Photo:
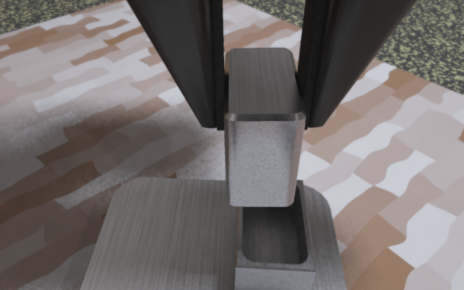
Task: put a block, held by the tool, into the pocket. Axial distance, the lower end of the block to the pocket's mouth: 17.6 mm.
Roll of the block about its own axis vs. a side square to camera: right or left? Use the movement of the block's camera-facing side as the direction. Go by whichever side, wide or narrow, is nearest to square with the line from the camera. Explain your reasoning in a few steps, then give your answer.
Across its leading end, its midline runs from (230,166) to (284,166)
Square to the camera, that would run from (230,165) to (284,168)
So it's rolled about 5° right
Answer: right
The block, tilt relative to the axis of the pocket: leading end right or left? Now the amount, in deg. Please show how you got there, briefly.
Leading end at (257,166)
20 mm back along its center line: (261,89)
If it were straight, that would be at (264,88)
The difference has a component of 2.8 px left
At about 5.59 px/mm, that's 2.8 / 5.59 = 0.5 mm
Its upper end leans asin(0.5 / 20) = 1° that way, so its leading end points right
Answer: 1° right
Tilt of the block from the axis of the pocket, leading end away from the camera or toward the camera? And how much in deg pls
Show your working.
If it were straight, the block would be seen about 44° from end-on
It's seen about 44° from end-on
Its upper end leans 44 - 44 = 0°
Answer: 0°
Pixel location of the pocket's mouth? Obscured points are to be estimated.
(272,218)
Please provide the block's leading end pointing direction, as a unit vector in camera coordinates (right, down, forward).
[0.05, 0.76, 0.65]
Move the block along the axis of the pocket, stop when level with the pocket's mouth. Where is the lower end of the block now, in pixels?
(253,217)
